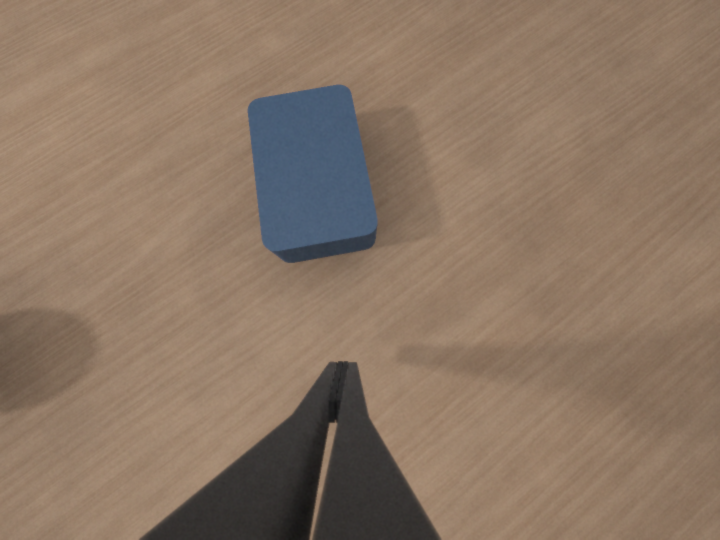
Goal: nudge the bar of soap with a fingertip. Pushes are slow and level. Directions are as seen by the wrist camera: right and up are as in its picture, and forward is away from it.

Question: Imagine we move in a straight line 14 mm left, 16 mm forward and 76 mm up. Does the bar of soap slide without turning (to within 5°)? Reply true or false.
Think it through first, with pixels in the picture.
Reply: The push goes from (343, 369) to (318, 209).
In the picture, it goes mostly up.
The center of mass is at (314, 176). Projected to the push's height, it's at (310, 167).
The push's line passes through the center of mass.
Pushing up, through the center of mass, slides it with almost no turn.
Answer: true

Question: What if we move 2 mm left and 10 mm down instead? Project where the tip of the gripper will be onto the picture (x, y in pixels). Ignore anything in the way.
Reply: (338, 391)

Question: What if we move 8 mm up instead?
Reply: (343, 351)

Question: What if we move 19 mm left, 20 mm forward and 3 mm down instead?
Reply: (309, 361)

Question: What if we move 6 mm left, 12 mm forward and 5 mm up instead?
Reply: (332, 349)

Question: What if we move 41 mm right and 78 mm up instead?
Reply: (433, 196)
